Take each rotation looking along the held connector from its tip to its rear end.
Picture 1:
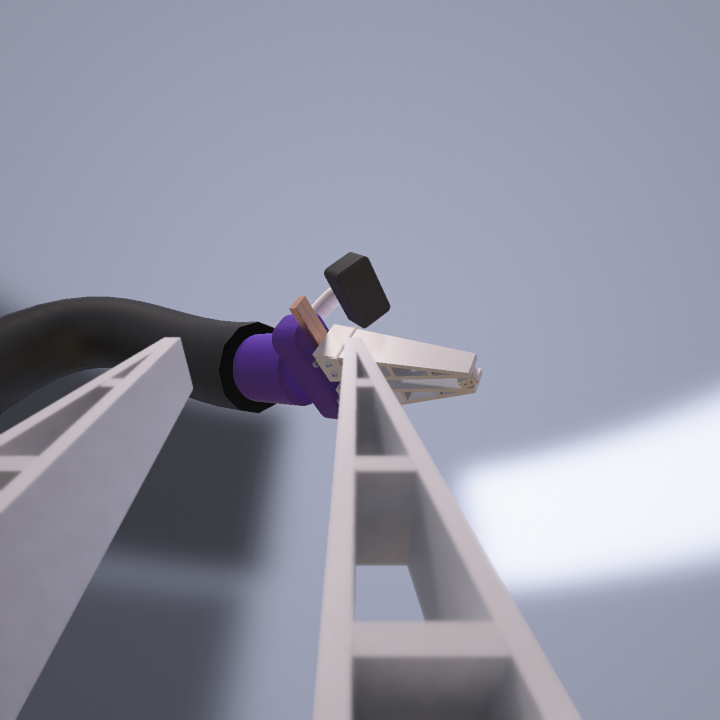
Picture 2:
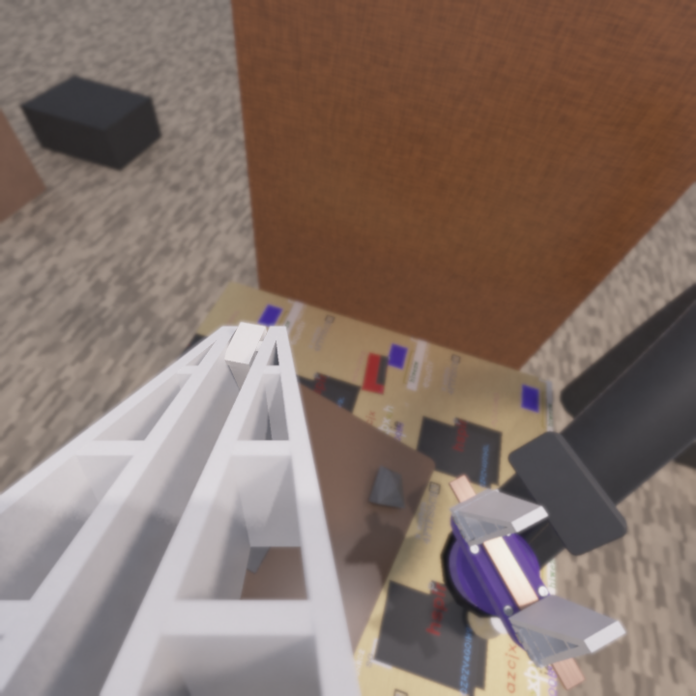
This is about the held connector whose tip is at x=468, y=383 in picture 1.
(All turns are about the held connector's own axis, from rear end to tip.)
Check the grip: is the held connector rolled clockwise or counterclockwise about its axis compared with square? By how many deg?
13° counterclockwise
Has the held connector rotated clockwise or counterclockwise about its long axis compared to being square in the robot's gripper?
counterclockwise
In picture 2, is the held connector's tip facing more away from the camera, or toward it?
away
